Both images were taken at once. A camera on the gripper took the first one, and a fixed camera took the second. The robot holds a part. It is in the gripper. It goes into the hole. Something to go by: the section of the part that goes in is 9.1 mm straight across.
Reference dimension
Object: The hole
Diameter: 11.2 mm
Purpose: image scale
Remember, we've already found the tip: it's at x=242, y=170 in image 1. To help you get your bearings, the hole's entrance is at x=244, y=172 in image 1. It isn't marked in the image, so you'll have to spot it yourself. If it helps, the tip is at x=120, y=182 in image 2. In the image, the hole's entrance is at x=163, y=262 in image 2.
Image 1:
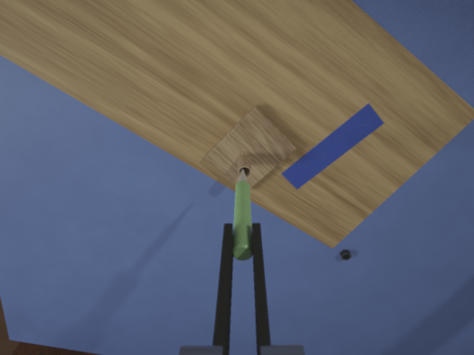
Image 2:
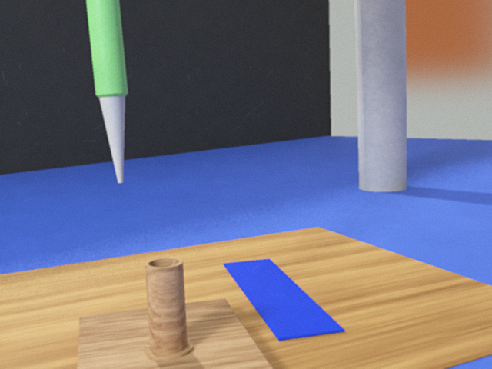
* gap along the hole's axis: 29 mm
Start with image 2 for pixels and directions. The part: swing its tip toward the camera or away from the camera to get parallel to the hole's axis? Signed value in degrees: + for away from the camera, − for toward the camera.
+1
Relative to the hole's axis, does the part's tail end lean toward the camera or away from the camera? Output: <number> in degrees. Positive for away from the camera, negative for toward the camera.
+1
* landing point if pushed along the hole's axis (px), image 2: x=126, y=259
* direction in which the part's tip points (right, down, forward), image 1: [0.02, -0.43, 0.90]
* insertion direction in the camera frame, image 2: [0.04, 0.99, 0.14]
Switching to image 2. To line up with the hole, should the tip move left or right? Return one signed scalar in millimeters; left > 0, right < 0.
-14
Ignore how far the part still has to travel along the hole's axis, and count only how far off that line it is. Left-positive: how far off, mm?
14 mm
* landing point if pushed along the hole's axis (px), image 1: x=242, y=157
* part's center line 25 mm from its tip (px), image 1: x=242, y=182
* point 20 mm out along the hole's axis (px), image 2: x=160, y=208
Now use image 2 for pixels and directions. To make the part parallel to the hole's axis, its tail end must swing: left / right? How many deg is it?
right, 2°
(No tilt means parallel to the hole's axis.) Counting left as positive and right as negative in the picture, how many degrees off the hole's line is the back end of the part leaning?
2°
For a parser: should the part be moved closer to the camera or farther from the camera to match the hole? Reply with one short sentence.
It should be moved closer to the camera.
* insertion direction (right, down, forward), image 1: [0.02, -0.46, 0.89]
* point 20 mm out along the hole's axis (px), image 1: x=244, y=181
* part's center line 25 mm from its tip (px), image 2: x=114, y=114
